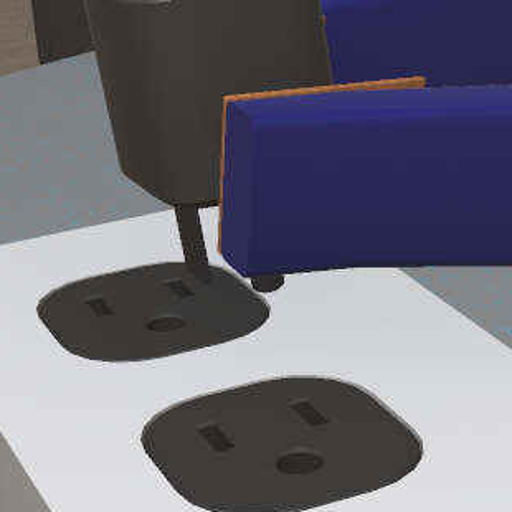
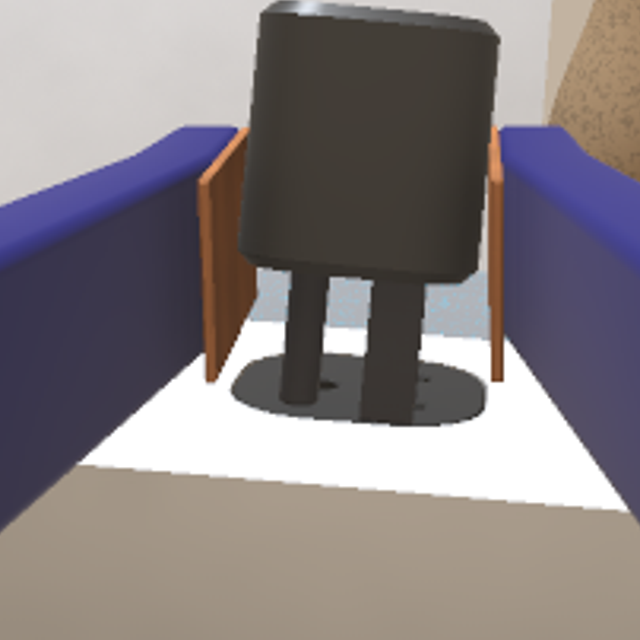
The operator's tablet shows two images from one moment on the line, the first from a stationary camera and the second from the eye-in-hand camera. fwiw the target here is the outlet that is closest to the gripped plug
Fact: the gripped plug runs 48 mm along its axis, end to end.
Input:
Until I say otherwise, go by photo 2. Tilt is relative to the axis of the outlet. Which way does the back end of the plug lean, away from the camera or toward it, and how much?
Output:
Away from the camera, 6 degrees.
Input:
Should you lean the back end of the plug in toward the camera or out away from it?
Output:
toward
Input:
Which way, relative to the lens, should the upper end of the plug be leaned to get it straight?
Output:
Toward the lens
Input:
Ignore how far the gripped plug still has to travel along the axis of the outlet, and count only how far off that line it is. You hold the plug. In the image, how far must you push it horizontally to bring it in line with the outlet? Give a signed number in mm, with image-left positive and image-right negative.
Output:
-1.8 mm
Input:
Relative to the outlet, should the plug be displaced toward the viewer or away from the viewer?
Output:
Away from the viewer
